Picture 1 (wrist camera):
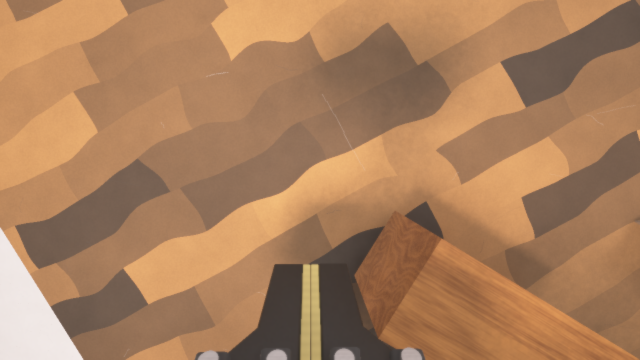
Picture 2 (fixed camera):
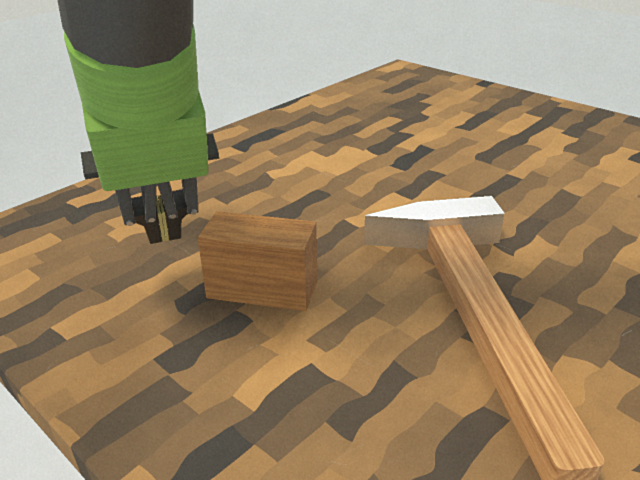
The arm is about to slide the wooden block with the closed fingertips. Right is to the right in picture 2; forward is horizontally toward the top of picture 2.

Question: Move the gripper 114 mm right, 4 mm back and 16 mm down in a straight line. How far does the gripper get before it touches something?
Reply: About 12 mm
